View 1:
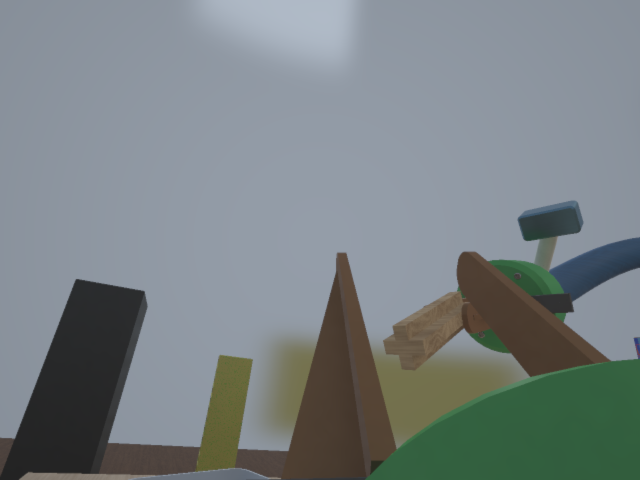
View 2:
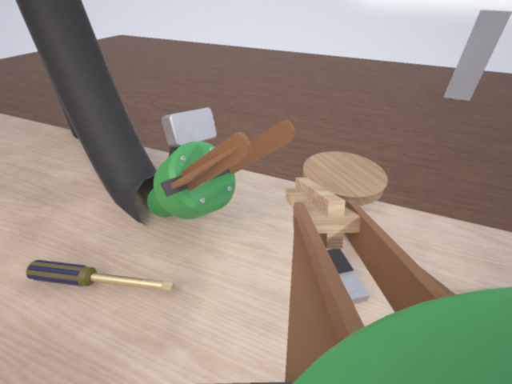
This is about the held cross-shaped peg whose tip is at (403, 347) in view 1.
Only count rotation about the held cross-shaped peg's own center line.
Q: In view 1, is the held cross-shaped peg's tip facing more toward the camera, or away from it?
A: toward
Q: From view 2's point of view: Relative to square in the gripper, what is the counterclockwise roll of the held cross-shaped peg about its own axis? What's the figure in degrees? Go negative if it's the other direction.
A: 0
